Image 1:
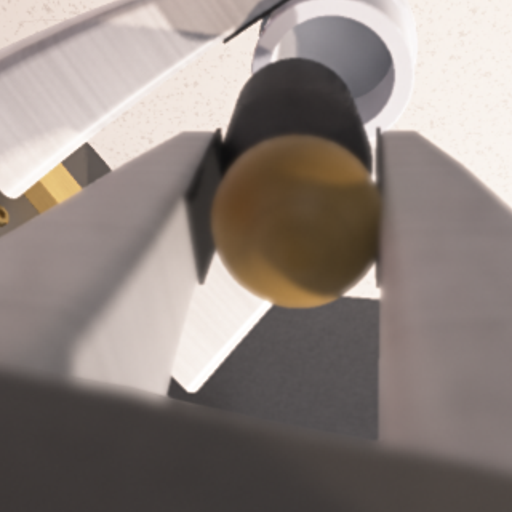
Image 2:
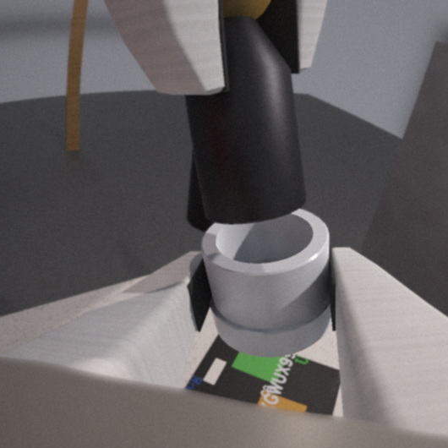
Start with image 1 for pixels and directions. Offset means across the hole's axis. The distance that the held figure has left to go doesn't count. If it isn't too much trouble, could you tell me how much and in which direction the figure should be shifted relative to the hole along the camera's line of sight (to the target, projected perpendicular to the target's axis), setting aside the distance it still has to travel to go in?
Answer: 5 mm toward the camera
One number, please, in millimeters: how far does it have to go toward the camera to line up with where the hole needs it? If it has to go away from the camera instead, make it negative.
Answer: +5 mm
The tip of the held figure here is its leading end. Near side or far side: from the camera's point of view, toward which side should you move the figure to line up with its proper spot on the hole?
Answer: Near side
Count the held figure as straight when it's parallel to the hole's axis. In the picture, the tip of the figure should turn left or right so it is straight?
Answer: right
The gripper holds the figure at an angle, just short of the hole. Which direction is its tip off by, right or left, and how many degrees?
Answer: Left, 5 degrees
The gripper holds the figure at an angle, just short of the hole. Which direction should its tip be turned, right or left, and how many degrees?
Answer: Right, 5 degrees
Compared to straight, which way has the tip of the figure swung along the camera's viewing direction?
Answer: Away from the camera
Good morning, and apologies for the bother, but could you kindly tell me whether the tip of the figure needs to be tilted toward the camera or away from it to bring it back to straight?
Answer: Toward
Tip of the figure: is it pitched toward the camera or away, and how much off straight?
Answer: Away, 12°
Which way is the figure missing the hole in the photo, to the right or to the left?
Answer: It's missing it to the left.
